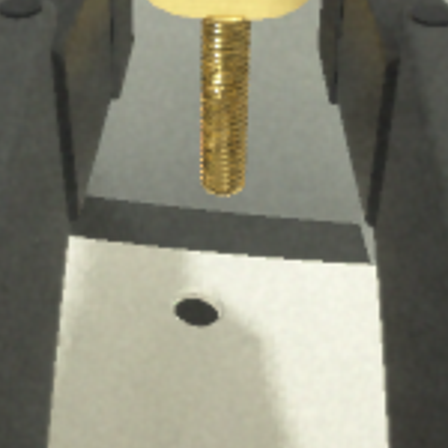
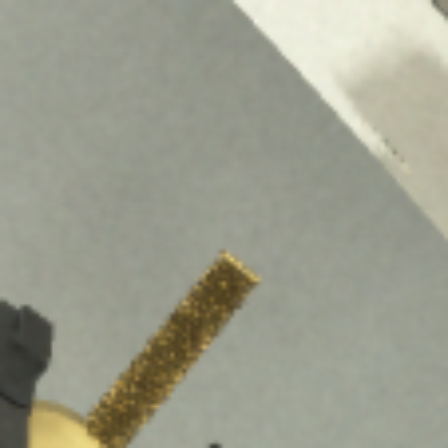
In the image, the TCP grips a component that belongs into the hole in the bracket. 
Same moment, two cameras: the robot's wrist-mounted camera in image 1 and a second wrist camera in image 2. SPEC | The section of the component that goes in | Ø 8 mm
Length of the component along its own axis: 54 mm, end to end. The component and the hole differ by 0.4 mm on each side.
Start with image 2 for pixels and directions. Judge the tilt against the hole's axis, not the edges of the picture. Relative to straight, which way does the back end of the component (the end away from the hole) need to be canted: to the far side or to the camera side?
Camera side

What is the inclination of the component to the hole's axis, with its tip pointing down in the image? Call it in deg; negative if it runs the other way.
-9

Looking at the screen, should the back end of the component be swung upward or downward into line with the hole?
upward

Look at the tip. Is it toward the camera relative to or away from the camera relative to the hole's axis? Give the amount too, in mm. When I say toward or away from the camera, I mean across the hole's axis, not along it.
away, 5.1 mm

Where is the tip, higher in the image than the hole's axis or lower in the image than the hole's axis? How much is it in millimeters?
higher, 1.7 mm
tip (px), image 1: (222, 183)
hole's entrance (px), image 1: (197, 306)
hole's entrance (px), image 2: (385, 147)
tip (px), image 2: (242, 264)
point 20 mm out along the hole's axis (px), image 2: (281, 245)
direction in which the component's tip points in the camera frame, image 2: [0.61, -0.78, -0.17]
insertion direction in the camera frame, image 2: [0.72, -0.68, -0.15]
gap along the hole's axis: 25.9 mm
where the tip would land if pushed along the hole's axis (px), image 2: (374, 141)
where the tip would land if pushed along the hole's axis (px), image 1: (200, 287)

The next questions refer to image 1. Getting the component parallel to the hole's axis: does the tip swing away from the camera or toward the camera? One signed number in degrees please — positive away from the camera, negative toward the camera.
-1
